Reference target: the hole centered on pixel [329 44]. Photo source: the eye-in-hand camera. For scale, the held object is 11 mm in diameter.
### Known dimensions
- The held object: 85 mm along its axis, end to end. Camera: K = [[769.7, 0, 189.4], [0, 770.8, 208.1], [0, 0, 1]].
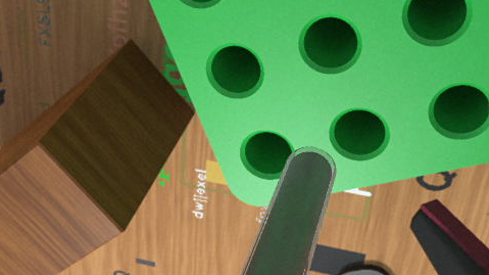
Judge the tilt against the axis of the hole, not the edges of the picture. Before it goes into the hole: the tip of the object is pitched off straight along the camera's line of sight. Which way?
Away from the lens
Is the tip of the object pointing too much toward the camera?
No
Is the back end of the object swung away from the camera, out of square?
No
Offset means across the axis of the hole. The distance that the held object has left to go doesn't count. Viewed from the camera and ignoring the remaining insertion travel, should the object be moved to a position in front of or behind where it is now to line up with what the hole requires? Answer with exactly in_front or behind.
in_front
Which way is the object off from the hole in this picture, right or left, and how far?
Right, 4.4 mm
